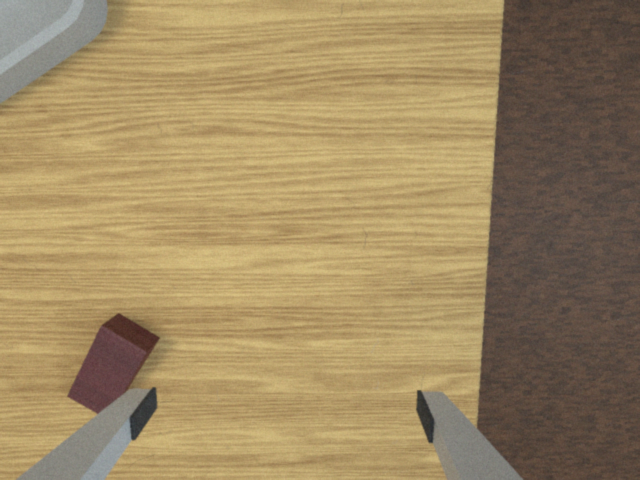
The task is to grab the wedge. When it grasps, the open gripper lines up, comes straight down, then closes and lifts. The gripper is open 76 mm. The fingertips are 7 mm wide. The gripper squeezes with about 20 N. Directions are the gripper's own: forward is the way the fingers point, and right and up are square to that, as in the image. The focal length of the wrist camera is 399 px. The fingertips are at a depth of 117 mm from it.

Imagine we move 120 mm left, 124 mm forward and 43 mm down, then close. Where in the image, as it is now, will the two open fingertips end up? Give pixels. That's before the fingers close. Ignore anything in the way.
[50, 343] and [172, 344]

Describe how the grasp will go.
It's held firmly, and lifts cleanly.

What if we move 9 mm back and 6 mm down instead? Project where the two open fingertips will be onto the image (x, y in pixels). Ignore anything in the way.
[145, 433] and [422, 436]

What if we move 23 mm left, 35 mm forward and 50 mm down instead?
[144, 458] and [332, 460]

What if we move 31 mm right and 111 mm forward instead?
[291, 285] and [426, 286]

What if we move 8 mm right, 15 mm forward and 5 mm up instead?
[201, 356] and [432, 358]

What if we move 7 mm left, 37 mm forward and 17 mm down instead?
[180, 381] and [374, 383]
